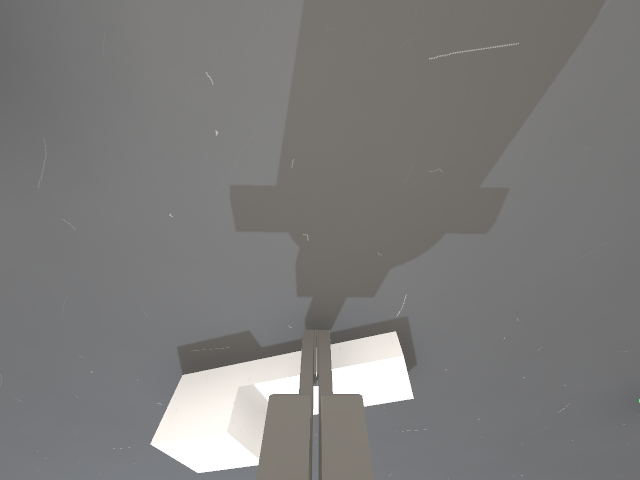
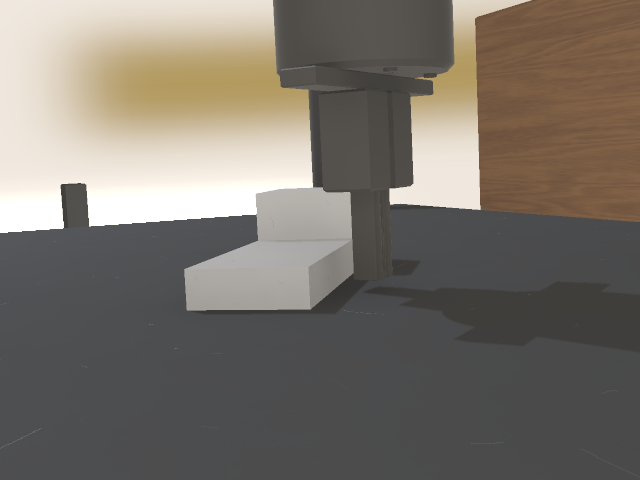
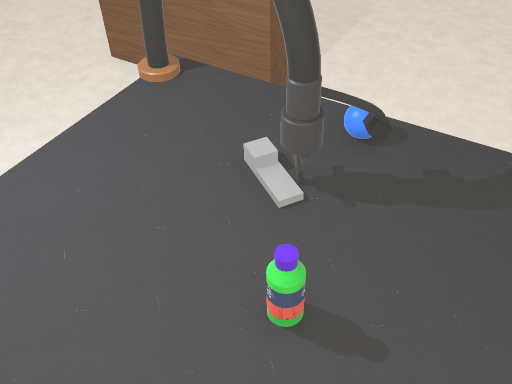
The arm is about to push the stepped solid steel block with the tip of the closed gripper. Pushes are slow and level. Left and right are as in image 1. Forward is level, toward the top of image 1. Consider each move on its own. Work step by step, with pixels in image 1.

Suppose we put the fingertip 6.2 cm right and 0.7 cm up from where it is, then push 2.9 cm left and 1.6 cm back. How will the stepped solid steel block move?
Center of mass: (270, 400)
Path: (441, 346) to (379, 365)
Looking along the push, its line passes 0.1 cm left of the center of mass.
That leaves almost no lever to turn it.
Answer: It slides along with almost no turn.

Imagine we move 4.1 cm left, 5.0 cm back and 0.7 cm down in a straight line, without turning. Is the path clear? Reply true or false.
Path of the gripper's tip: (316, 335) to (254, 375)
Height above the table: 0.4 cm to -0.3 cm
After 1.8 cm, a finger hits the stepped solid steel block at (307, 374).
Answer: false

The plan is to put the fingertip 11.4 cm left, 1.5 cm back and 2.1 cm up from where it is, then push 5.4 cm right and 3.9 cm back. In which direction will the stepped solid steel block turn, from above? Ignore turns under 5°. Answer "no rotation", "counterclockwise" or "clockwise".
Center of mass: (270, 400)
Path: (79, 394) to (210, 429)
Looking along the push, its line passes 2.3 cm right of the center of mass.
Pushing on the right turns it counterclockwise.
Answer: counterclockwise

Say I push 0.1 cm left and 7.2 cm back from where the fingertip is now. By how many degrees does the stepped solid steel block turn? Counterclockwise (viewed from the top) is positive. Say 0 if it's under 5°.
Center of mass: (270, 400)
Path: (316, 335) to (315, 404)
Looking along the push, its line passes 2.7 cm left of the center of mass.
Pushing on the left turns it clockwise.
Answer: -46

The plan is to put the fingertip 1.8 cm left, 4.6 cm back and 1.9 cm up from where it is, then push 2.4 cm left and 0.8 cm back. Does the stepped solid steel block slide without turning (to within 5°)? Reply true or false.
Center of mass: (270, 400)
Path: (284, 418) to (243, 425)
Looking along the push, its line passes 0.1 cm left of the center of mass.
That leaves almost no lever to turn it.
Answer: true

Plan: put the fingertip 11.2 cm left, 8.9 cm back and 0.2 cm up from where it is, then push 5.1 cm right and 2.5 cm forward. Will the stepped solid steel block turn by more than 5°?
Center of mass: (270, 400)
Path: (157, 420) to (223, 402)
The line of the push goes through the center of mass.
That leaves almost no lever to turn it.
Answer: No.
